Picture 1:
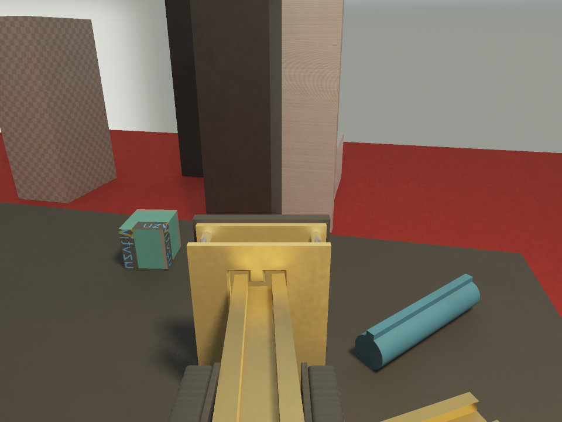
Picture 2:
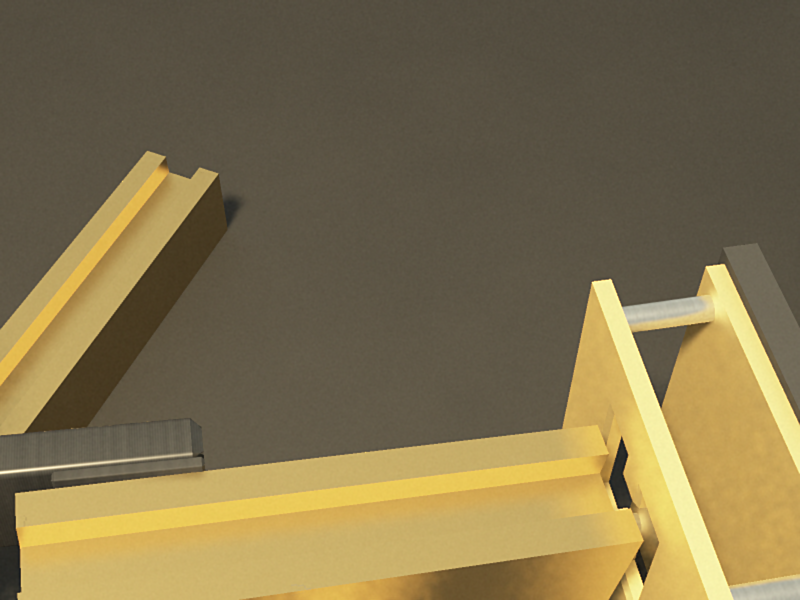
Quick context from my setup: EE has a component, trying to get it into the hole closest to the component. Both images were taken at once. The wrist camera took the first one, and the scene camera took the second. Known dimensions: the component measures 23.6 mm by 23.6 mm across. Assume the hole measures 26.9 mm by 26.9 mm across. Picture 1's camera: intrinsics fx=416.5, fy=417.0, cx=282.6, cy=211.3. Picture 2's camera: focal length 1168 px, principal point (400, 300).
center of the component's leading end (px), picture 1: (260, 296)
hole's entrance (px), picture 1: (257, 295)
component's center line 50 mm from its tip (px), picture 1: (259, 359)
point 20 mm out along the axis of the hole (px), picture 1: (254, 321)
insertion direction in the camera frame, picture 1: [0.00, -0.39, 0.92]
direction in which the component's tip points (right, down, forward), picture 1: [-0.05, -0.26, 0.96]
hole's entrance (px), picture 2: (621, 510)
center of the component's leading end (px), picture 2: (601, 515)
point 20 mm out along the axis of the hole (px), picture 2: (515, 526)
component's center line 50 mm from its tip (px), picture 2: (331, 552)
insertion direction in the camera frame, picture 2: [0.98, -0.13, 0.11]
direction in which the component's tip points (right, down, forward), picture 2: [0.96, -0.08, 0.25]
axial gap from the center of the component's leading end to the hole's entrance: 4.6 mm
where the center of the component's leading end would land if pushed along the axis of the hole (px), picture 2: (625, 511)
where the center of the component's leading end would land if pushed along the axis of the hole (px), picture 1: (260, 291)
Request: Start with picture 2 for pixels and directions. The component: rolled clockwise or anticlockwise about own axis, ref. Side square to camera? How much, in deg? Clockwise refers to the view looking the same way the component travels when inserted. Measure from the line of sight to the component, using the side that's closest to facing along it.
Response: anticlockwise, 27°
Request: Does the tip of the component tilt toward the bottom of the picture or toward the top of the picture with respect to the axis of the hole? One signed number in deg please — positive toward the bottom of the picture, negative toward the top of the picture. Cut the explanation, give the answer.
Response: 1
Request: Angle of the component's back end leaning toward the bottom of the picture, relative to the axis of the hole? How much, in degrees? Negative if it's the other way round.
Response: -1
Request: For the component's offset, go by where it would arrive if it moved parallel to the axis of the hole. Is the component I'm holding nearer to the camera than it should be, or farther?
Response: It's nearer than it should be.
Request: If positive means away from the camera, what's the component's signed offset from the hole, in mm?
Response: -2.9 mm
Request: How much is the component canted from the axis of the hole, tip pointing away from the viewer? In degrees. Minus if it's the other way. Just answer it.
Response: 8
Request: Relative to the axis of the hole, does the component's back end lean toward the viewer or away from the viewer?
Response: toward
